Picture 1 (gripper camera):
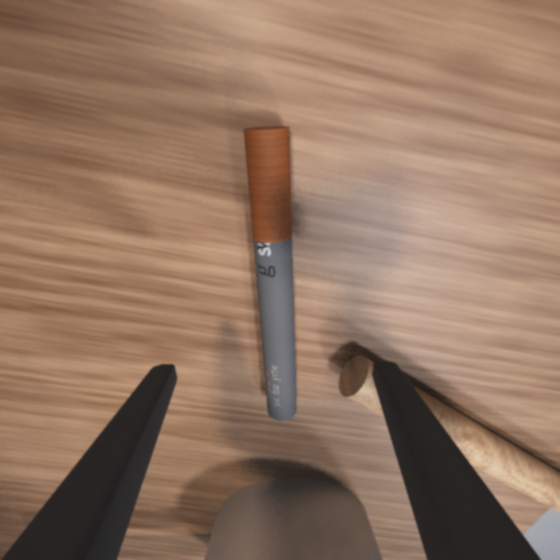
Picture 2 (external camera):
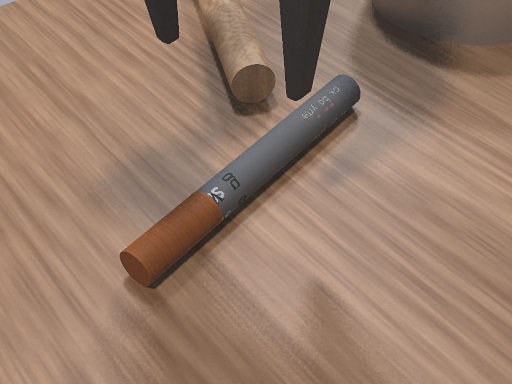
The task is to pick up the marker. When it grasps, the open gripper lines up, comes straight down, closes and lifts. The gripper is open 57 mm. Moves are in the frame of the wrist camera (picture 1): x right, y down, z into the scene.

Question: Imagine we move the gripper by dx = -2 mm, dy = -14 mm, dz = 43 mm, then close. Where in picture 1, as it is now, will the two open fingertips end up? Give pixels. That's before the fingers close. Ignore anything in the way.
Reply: [203, 311] and [339, 308]

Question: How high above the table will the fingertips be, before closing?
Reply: 19 mm

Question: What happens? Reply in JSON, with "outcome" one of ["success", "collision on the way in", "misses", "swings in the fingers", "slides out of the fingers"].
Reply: {"outcome": "misses"}

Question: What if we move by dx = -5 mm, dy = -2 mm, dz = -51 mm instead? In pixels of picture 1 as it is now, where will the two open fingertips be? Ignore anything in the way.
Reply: [30, 453] and [438, 448]

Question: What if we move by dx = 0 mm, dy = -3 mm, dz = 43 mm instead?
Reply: [207, 335] and [344, 333]

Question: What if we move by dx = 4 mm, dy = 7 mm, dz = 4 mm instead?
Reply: [193, 393] and [383, 390]

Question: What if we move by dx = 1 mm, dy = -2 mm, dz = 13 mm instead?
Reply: [192, 356] and [365, 353]
